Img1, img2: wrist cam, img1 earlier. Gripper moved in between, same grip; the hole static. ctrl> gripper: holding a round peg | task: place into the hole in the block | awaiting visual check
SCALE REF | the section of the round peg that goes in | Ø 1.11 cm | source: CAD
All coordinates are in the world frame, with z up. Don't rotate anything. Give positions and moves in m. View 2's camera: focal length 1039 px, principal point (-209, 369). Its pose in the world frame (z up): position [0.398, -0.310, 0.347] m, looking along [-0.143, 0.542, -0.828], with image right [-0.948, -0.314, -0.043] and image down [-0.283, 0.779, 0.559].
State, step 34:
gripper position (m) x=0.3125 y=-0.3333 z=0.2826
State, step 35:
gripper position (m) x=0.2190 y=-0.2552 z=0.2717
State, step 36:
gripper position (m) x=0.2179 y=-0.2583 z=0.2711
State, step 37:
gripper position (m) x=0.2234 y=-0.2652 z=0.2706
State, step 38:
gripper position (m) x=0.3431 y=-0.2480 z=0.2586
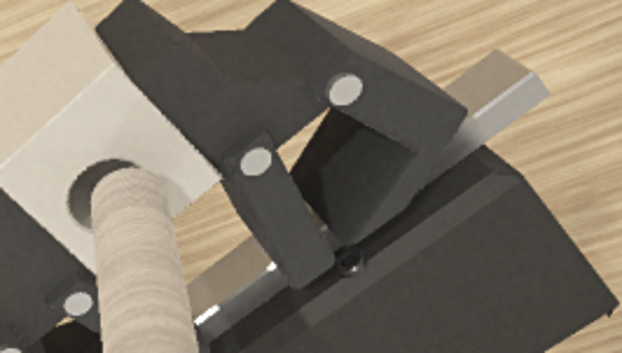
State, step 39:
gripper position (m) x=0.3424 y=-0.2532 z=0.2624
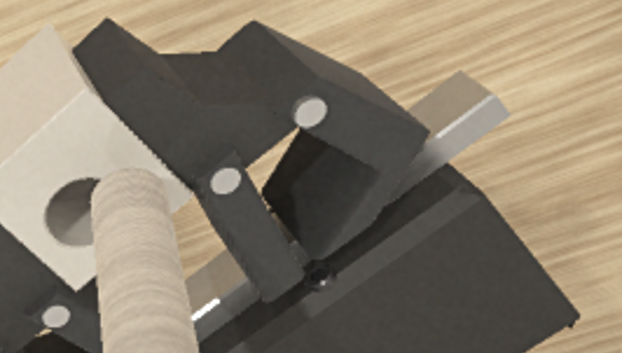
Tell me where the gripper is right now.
x=0.3424 y=-0.2532 z=0.2624
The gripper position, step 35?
x=0.2190 y=-0.2552 z=0.2717
